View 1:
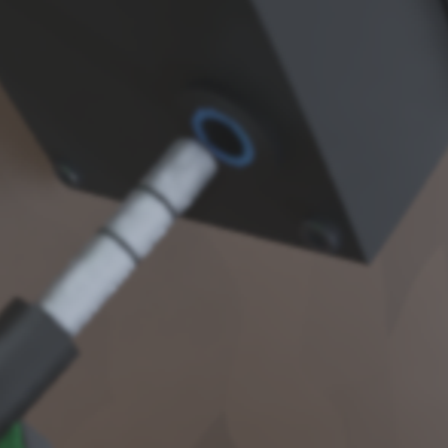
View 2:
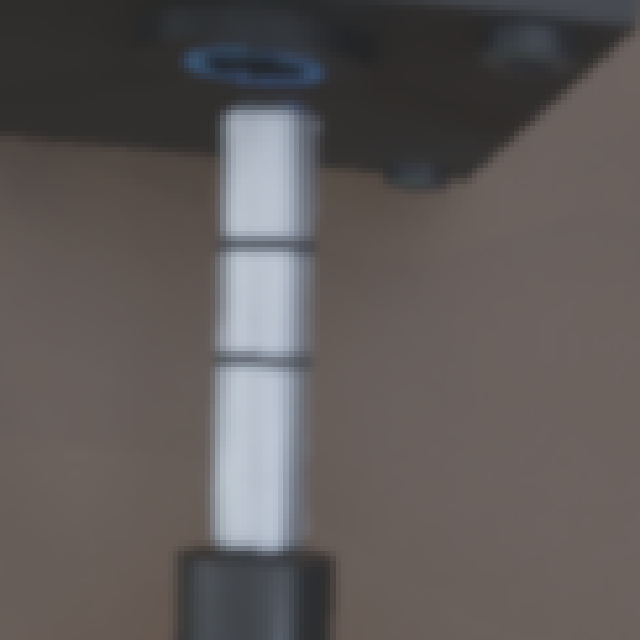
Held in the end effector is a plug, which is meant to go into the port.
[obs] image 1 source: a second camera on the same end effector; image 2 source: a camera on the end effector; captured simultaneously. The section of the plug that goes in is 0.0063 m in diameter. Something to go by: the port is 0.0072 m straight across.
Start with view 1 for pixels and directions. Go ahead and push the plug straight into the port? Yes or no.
No. Tilt the plug's rear end 4° towards the camera, pivoting on its tip. Move the plug 1 mm right and 4 mm towards the camera. Then guide it straight in.
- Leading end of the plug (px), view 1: [200, 151]
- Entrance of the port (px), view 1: [222, 137]
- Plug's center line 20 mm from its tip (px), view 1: [100, 266]
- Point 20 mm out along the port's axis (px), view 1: [123, 249]
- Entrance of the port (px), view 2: [254, 67]
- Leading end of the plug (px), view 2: [272, 104]
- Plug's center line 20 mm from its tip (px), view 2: [261, 405]
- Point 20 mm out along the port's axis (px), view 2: [224, 375]
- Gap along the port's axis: 2 mm
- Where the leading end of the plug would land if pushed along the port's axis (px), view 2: [274, 80]
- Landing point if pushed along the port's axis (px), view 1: [207, 142]
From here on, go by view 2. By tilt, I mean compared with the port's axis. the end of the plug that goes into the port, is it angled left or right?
left
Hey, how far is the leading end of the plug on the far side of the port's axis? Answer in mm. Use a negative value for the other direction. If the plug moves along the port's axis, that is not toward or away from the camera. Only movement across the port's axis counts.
4
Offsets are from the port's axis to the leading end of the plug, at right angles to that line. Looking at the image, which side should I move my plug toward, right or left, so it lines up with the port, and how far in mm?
Left, 1 mm
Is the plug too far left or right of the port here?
right
